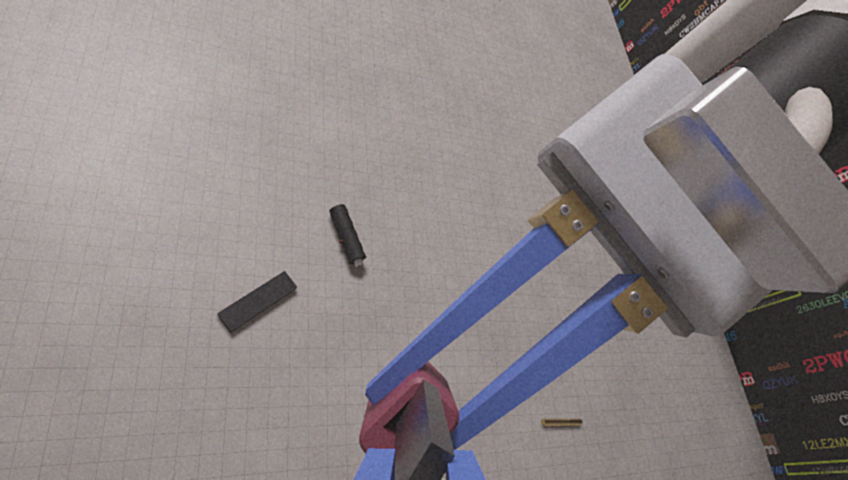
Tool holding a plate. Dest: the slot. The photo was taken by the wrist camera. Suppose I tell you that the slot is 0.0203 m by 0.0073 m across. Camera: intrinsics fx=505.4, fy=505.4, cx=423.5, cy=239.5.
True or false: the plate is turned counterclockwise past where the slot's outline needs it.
True
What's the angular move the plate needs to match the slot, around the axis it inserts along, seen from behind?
14 degrees clockwise
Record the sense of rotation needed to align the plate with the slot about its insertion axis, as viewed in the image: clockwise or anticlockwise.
clockwise
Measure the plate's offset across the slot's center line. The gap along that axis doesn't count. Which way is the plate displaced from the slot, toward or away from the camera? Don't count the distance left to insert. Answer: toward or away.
toward
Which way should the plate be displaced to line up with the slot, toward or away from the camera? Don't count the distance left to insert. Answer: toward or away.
away
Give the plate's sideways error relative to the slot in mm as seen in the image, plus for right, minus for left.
+3 mm
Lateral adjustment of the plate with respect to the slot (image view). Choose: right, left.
Left
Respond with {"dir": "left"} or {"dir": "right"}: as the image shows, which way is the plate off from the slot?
{"dir": "right"}
